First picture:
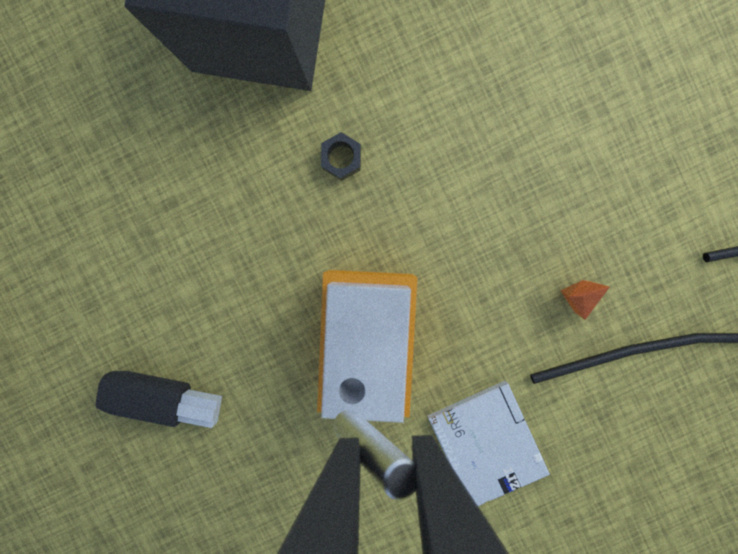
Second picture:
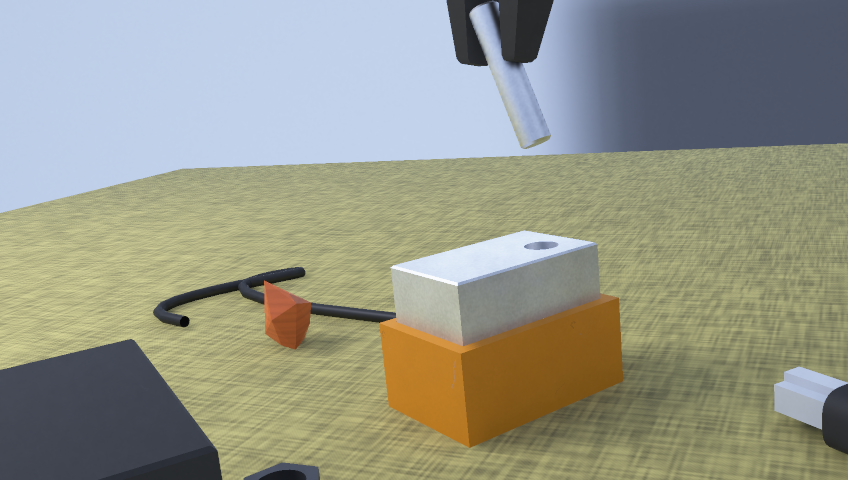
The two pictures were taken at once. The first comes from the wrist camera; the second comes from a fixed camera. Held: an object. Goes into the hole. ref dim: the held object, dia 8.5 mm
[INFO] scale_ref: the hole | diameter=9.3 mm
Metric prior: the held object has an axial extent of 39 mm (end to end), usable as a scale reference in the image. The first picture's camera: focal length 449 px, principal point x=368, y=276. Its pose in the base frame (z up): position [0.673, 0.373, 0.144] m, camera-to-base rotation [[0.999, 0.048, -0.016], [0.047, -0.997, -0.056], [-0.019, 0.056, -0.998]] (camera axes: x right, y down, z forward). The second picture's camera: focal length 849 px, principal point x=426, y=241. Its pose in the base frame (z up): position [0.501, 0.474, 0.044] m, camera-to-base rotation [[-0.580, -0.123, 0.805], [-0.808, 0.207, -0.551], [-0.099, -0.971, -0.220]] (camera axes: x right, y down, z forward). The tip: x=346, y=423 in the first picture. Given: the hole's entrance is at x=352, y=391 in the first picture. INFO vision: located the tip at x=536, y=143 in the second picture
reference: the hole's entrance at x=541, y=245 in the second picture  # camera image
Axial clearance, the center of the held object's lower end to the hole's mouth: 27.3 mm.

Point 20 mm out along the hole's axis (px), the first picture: x=348, y=411
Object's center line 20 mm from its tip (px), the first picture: x=371, y=448
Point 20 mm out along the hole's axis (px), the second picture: x=536, y=171
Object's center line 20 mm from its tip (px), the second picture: x=509, y=73
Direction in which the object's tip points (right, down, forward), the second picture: [0.36, 0.93, -0.05]
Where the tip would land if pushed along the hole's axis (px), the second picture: x=543, y=244
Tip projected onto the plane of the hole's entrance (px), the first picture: x=352, y=393

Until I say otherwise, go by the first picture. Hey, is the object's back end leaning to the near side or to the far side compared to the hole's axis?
Near side

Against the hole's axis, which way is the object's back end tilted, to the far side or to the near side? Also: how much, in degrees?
7° to the near side

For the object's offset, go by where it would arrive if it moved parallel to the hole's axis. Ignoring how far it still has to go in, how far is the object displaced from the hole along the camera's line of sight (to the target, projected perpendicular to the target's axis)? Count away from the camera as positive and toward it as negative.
+0.9 mm

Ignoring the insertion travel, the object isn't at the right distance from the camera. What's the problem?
It's too far from the camera.

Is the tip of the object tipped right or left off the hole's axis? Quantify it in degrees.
20° left

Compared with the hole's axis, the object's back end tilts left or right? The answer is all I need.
Right
